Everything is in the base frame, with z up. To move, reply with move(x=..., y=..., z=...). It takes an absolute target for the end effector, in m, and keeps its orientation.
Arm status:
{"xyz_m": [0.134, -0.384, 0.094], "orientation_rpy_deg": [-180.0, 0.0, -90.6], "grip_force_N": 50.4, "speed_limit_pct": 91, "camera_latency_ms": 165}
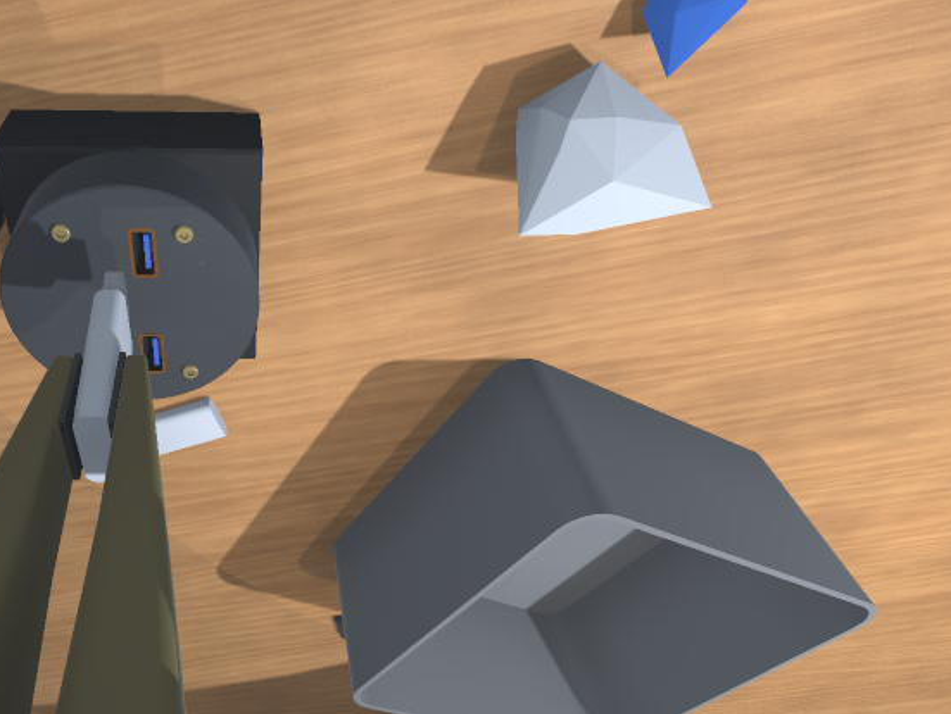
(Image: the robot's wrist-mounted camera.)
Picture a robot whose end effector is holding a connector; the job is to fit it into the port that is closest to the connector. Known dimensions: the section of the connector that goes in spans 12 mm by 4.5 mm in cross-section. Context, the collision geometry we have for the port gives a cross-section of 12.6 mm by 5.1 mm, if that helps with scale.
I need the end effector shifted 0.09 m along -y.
move(x=0.134, y=-0.474, z=0.094)

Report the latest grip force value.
50.4 N

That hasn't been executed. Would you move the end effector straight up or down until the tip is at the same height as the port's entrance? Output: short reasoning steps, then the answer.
Now at [0.134, -0.384, 0.094]
Move by [0.000, 0.000, -0.012]
x: 0.134 + 0.000 = 0.134
y: -0.384 + 0.000 = -0.384
z: 0.094 - 0.012 = 0.082
=> move(x=0.134, y=-0.384, z=0.082)
